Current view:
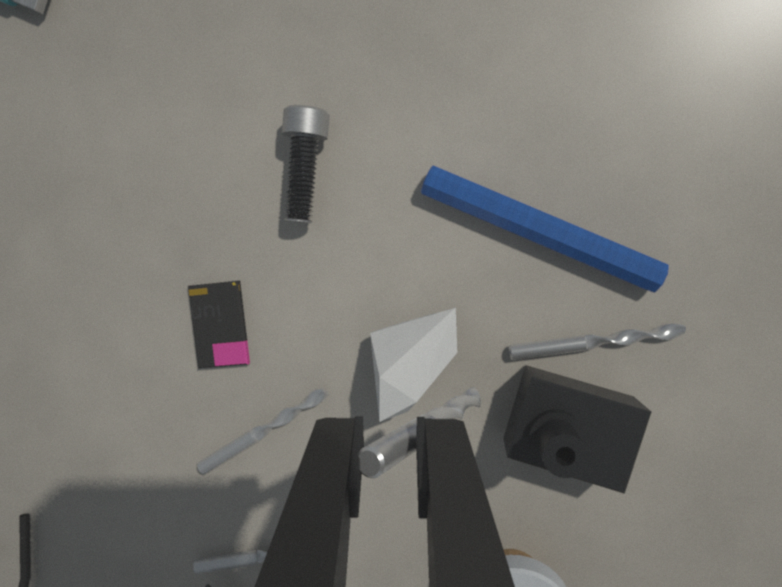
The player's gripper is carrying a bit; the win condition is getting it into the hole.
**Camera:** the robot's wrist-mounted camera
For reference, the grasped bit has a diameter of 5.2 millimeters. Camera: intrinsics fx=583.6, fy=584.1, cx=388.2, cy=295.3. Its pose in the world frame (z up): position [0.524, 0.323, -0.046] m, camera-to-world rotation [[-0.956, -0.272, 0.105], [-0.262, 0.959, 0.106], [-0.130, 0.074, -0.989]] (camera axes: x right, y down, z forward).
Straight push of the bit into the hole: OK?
No. Tilt the bit's tail end 17.1 degrees right and 8.0 degrees to the far side, pivoting on its leading end. Move the bit 17.4 mm right and 27.6 mm to the far side. Then guide it straight in.
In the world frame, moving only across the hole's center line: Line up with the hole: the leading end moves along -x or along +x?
-x
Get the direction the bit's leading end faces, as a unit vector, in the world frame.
[-0.32, -0.05, -0.95]
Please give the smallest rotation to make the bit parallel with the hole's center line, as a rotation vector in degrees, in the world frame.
[3, -19, 0]
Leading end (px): (475, 397)
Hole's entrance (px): (565, 456)
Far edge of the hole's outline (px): (568, 465)
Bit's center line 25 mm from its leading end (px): (439, 419)
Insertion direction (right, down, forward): [0.13, -0.07, 0.99]
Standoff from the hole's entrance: 19.1 mm
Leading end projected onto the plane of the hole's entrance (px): (474, 380)
